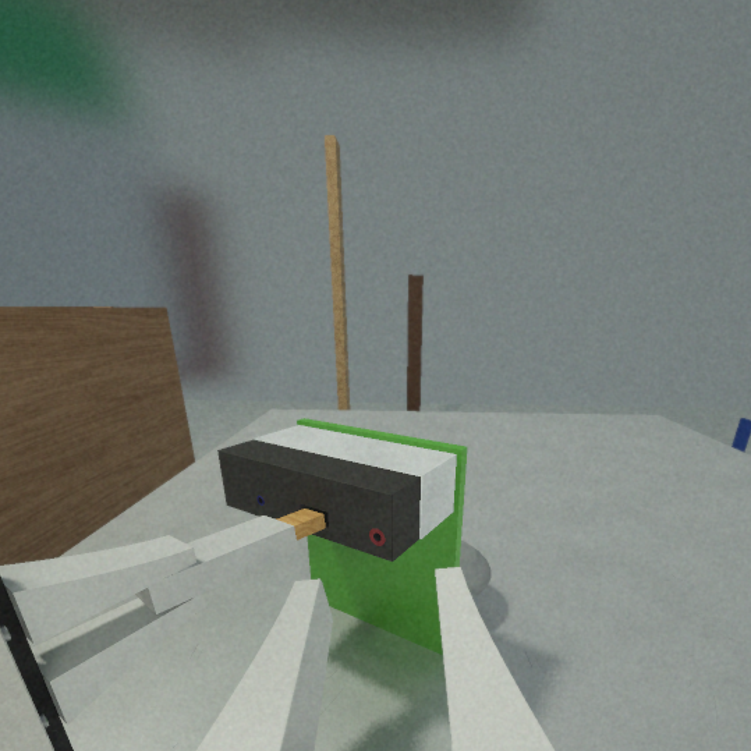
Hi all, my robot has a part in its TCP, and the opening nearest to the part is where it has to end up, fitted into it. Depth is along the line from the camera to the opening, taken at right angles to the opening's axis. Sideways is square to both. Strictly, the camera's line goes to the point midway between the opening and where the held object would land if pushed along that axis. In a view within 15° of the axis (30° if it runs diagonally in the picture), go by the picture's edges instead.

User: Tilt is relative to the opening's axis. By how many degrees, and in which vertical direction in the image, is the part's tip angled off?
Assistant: 6° down
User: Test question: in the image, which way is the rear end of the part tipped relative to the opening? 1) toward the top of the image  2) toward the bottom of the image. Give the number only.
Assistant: 1
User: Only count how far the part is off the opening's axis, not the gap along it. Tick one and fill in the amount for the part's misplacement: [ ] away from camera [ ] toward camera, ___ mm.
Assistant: Toward camera, 2.7 mm
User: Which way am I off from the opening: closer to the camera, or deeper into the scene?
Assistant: Closer to the camera.
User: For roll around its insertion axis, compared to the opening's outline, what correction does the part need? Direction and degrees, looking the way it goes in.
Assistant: Clockwise 7°
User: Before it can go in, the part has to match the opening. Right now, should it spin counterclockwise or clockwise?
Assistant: clockwise
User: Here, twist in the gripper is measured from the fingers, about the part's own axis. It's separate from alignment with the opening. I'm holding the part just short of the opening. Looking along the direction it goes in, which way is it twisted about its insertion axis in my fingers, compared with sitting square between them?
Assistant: Counterclockwise
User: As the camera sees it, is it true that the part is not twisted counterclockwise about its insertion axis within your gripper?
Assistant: No
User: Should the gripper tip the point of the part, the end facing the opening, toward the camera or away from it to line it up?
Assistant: Away from it
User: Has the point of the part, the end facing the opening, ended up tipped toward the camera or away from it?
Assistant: Toward the camera
